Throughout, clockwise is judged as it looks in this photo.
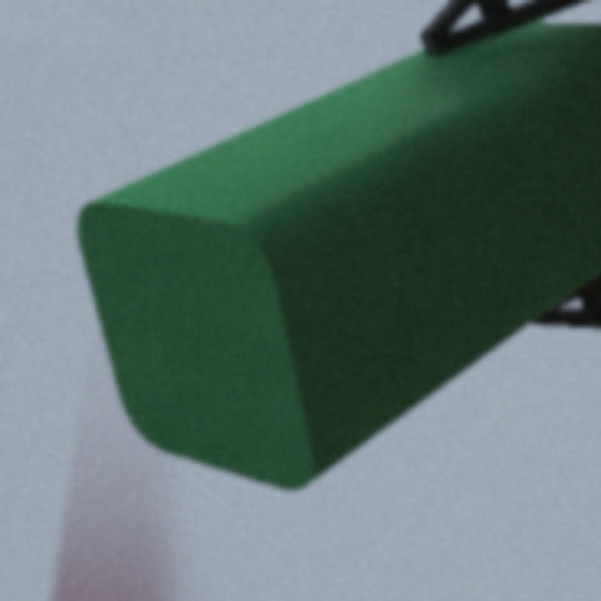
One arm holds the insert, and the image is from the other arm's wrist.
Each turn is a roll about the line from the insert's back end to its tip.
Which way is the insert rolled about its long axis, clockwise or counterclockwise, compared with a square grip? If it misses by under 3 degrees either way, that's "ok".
clockwise
